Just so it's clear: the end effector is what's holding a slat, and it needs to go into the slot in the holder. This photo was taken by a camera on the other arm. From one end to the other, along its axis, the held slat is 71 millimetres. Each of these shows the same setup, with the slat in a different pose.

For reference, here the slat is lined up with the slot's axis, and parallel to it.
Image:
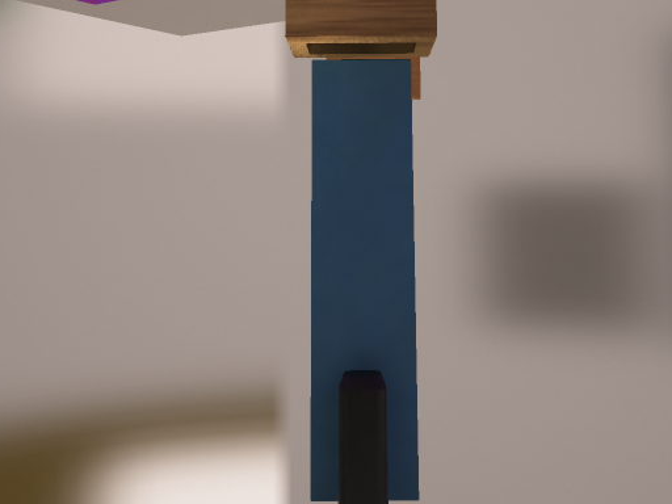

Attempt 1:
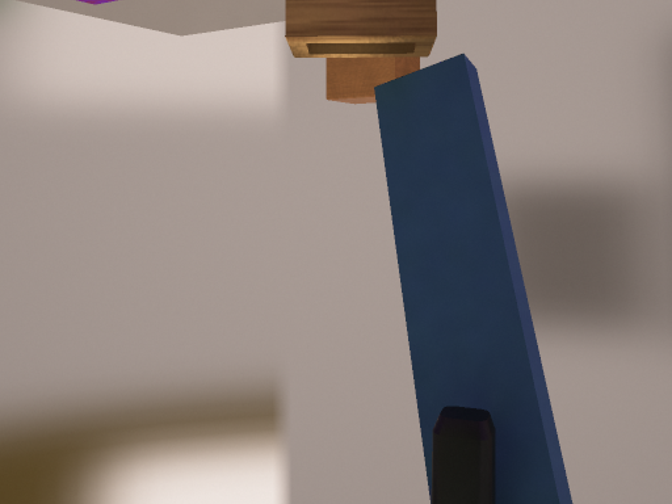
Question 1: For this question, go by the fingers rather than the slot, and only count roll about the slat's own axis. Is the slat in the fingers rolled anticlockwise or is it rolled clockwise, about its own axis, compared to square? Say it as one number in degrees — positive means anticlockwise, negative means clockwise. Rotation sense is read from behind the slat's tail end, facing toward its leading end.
7

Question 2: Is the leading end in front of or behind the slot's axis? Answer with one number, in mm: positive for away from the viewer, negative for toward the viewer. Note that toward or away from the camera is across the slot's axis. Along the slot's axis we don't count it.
-0.4

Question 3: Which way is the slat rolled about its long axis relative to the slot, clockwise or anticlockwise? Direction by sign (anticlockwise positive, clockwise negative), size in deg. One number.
28
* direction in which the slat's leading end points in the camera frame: [-0.11, -0.87, 0.49]
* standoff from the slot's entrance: 5.4 mm

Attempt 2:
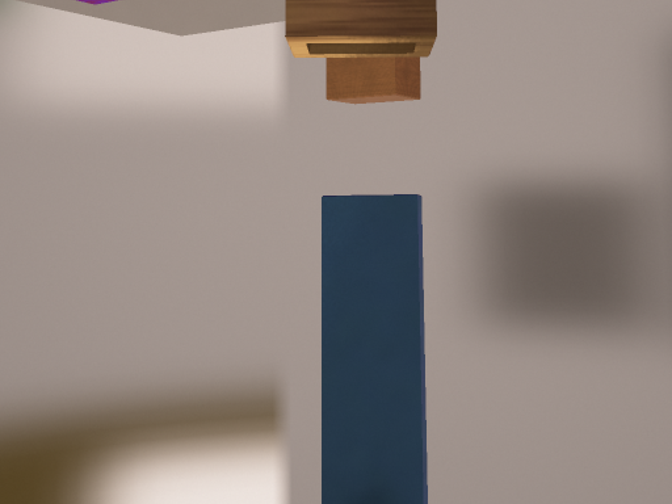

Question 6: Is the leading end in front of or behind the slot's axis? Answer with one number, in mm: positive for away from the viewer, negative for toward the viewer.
5.5

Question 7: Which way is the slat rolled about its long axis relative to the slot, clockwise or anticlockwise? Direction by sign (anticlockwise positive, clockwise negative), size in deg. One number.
11
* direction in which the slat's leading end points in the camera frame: [-0.01, -0.99, 0.15]
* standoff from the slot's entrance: 25.6 mm

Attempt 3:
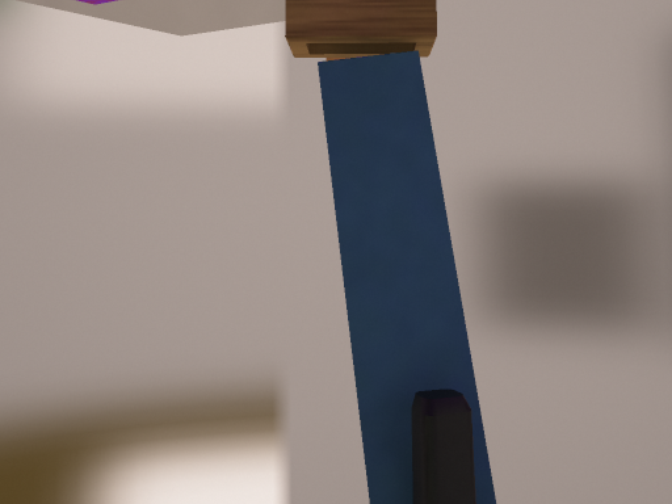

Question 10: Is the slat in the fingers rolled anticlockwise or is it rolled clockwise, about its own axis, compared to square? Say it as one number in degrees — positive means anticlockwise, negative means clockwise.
17

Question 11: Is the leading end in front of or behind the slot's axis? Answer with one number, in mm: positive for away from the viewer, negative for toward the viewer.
-3.3

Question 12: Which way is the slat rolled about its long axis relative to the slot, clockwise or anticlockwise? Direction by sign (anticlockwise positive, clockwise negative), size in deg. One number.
-1
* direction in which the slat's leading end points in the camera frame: [-0.13, -0.93, 0.34]
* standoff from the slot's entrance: 3.3 mm

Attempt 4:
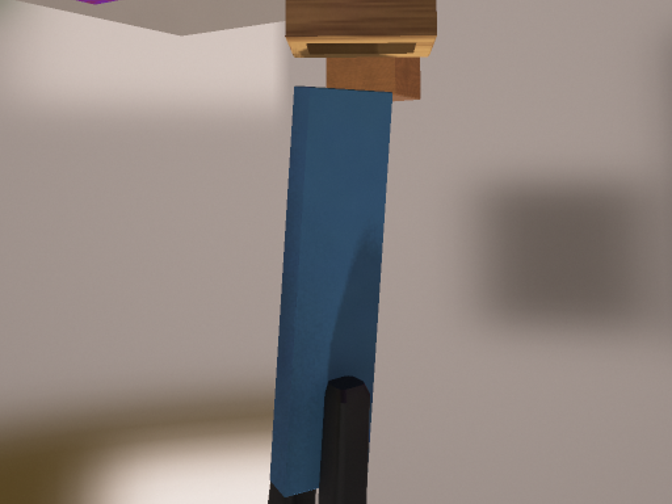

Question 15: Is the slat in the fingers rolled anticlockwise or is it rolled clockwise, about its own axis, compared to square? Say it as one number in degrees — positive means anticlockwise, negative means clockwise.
9

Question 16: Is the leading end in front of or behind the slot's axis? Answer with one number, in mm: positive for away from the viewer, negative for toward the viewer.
3.3

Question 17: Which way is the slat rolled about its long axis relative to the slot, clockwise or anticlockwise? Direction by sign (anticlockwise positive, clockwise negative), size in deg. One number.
-33
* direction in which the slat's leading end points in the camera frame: [0.06, -1.00, -0.02]
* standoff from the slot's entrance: 6.6 mm

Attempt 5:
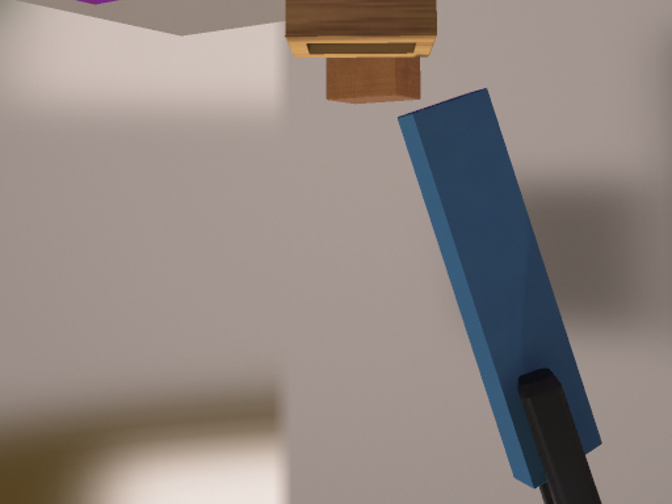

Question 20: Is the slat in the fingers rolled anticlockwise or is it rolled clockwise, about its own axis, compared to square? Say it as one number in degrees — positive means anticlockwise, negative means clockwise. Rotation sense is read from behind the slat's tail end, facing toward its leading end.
-24

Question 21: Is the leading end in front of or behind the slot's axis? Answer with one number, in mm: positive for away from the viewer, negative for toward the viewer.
10.1

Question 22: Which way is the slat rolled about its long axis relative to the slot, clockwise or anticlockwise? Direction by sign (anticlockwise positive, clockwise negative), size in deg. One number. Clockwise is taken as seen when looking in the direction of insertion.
-24
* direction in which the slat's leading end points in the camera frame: [-0.31, -0.95, 0.00]
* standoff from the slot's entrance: 8.2 mm

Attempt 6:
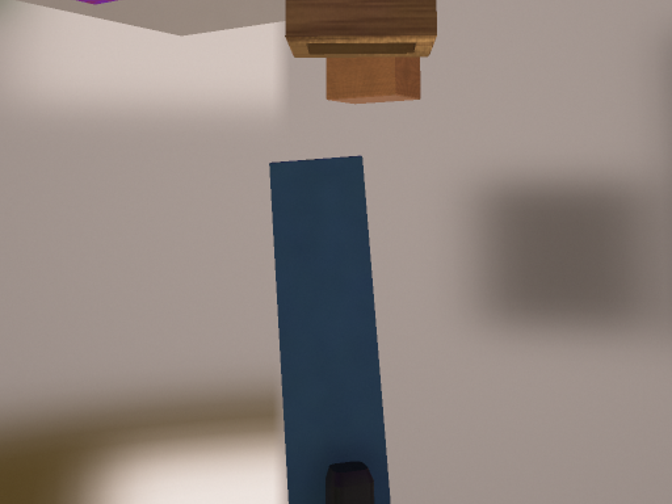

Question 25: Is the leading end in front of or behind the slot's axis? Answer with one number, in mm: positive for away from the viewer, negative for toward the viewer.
10.7

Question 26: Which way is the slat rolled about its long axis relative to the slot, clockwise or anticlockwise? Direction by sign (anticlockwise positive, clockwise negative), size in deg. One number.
-2
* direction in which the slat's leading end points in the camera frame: [-0.08, -0.98, 0.19]
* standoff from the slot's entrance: 18.9 mm

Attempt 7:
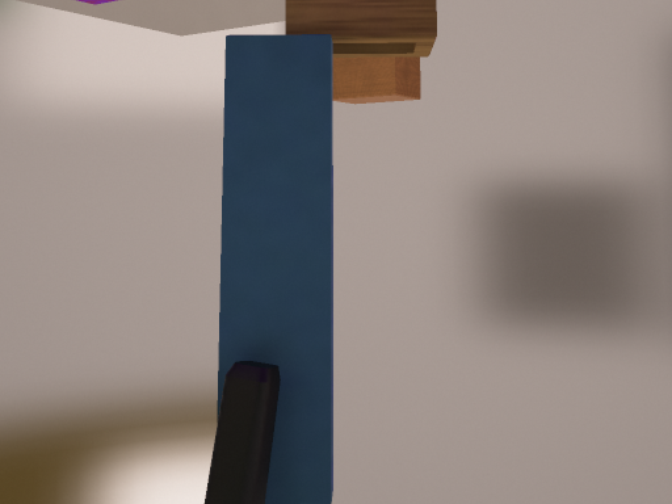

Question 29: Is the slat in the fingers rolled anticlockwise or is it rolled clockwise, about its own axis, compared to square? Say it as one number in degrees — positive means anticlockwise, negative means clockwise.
-20

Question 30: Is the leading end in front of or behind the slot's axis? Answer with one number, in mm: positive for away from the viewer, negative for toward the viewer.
-7.0

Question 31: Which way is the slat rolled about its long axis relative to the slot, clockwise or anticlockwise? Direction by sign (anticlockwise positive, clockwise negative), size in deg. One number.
0
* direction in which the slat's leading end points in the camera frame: [-0.01, -0.99, 0.15]
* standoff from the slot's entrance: 0.2 mm
